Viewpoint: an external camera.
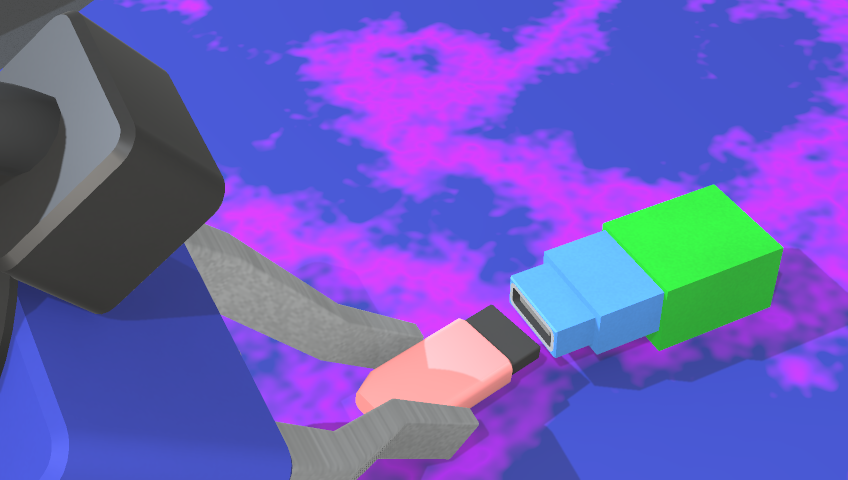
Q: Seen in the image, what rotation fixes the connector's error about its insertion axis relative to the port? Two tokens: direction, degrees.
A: anticlockwise 6

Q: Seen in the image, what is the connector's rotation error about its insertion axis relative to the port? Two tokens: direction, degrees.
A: clockwise 6

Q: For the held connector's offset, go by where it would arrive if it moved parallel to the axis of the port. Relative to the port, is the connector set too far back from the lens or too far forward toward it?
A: Too far back from the lens, 2.8 mm.

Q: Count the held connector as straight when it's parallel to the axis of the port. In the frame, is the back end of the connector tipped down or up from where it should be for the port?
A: down

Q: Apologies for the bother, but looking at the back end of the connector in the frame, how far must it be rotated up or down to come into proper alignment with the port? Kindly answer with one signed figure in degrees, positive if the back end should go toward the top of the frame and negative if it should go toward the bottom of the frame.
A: +10°

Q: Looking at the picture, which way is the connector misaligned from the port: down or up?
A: Down

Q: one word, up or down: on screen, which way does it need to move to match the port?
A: up

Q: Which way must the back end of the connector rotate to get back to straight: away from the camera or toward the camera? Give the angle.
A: Away from the camera, 10°
